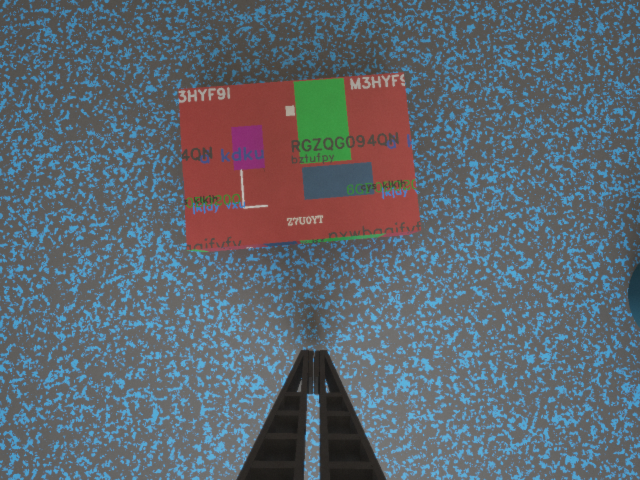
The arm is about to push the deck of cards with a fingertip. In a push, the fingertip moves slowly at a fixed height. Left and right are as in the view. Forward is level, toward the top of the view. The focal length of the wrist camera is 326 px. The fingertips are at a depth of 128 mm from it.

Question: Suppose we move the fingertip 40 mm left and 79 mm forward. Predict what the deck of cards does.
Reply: It slides, and turns clockwise by about 40° (seen from above).
